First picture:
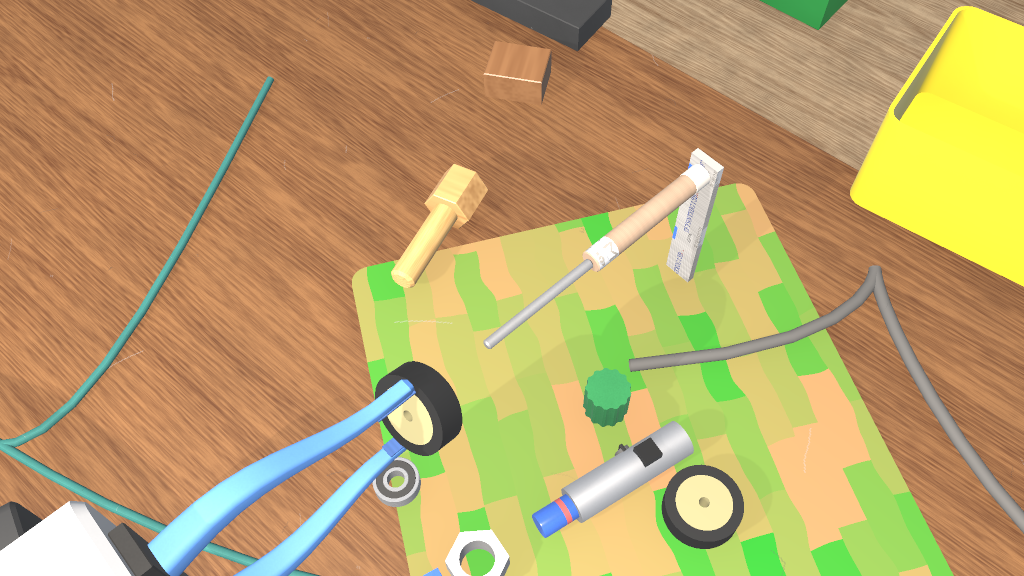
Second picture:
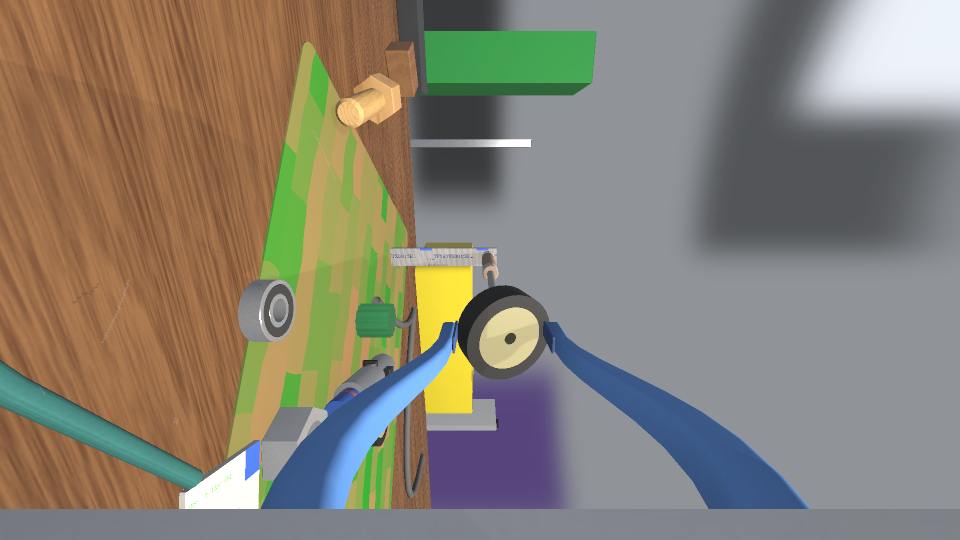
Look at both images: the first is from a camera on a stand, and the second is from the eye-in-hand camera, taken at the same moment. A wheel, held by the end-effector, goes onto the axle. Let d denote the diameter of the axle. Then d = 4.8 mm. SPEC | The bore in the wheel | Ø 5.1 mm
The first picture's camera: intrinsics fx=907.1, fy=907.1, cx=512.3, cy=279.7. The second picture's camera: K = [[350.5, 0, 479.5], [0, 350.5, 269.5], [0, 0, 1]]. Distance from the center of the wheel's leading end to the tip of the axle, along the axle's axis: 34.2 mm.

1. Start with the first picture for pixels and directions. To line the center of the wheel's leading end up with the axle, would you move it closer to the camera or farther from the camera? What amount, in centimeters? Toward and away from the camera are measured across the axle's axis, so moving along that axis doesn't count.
0.12 cm farther
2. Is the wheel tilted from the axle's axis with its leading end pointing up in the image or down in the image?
Down
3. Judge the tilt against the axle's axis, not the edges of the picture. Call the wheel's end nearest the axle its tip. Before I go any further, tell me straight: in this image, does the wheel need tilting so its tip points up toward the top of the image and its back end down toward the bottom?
Yes
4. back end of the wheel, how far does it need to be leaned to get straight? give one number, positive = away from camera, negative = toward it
+23°
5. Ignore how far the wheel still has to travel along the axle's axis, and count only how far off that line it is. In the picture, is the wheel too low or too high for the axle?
It's too low in the picture.
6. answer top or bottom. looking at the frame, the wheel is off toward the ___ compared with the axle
bottom
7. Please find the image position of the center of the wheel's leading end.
(429, 400)
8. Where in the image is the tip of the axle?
(486, 345)
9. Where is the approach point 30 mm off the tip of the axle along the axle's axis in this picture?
(432, 388)
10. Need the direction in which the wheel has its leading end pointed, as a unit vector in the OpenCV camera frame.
[0.61, -0.39, 0.69]
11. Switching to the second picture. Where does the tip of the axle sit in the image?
(493, 297)
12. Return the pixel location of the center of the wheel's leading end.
(496, 325)
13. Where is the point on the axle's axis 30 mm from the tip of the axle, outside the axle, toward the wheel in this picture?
(496, 314)
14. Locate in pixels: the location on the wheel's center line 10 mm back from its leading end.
(507, 335)
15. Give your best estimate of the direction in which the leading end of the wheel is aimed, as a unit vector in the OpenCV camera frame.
[-0.38, -0.28, 0.88]
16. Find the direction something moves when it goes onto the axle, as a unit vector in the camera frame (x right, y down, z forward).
[0.00, -0.19, 0.98]
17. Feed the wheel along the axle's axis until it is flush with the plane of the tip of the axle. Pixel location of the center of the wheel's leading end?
(493, 303)
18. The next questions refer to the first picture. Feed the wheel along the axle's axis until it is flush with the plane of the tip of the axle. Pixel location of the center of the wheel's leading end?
(491, 350)
